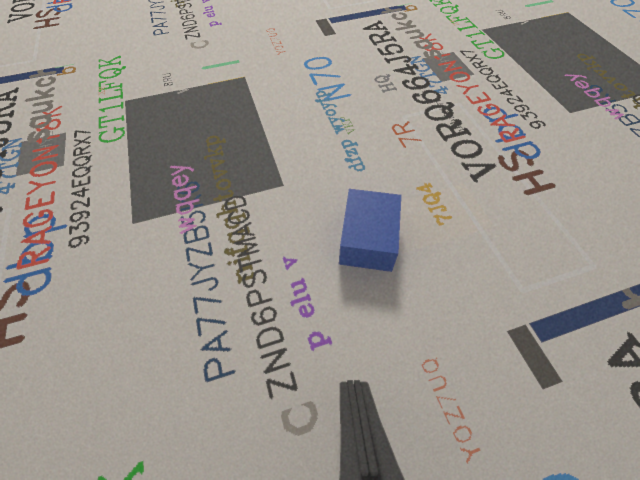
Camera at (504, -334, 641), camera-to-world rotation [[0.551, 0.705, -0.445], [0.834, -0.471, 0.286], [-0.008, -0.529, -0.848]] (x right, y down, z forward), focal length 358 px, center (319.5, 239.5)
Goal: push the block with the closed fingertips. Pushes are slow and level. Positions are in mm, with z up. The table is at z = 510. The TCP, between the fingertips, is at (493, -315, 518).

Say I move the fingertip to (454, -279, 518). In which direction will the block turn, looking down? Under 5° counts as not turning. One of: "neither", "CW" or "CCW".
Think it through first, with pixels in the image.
The push goes from (353, 390) to (368, 249).
In the image, it goes mostly up.
The center of mass is at (370, 229).
The push's line passes through the center of mass.
Pushing up, through the center of mass, slides it with almost no turn.
Answer: neither
